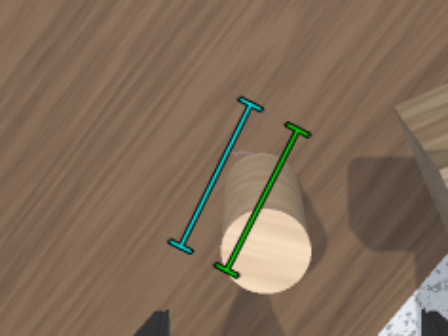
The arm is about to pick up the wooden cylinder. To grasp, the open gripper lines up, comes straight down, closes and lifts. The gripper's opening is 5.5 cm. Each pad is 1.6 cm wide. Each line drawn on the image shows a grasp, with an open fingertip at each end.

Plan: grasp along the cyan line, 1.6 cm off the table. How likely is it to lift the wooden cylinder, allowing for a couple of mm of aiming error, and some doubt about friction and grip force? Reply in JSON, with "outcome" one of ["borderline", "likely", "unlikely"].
{"outcome": "unlikely"}
